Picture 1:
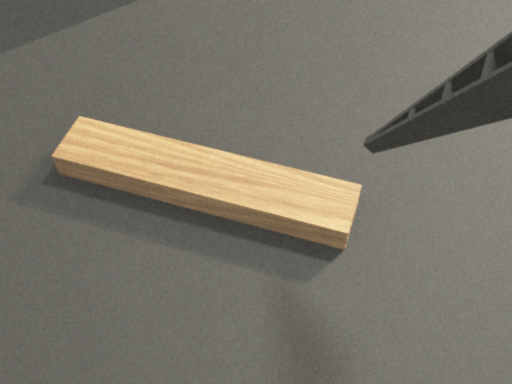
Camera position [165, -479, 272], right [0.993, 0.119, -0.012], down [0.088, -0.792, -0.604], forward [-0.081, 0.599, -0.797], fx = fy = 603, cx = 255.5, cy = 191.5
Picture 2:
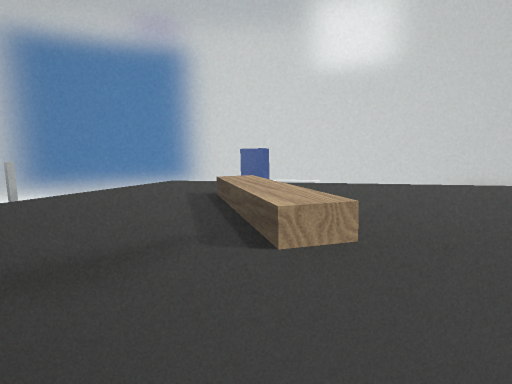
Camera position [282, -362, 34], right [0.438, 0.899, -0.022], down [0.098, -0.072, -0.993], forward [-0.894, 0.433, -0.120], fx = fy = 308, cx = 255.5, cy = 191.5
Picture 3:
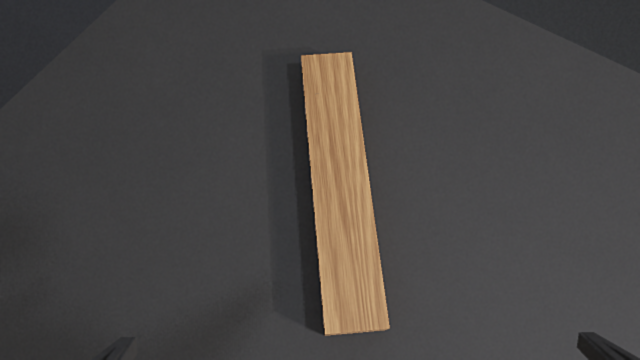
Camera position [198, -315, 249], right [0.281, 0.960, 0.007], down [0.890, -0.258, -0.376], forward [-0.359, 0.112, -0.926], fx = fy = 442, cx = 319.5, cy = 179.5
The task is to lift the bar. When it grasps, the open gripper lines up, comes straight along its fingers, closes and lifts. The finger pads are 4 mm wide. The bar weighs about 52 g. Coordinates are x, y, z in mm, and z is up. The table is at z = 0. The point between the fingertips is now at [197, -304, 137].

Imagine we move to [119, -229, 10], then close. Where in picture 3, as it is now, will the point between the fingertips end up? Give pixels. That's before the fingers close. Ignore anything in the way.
[419, 176]

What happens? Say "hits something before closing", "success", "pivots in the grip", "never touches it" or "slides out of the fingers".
hits something before closing

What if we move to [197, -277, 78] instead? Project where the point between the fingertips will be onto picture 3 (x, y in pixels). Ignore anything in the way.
[414, 325]

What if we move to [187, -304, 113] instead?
[340, 310]
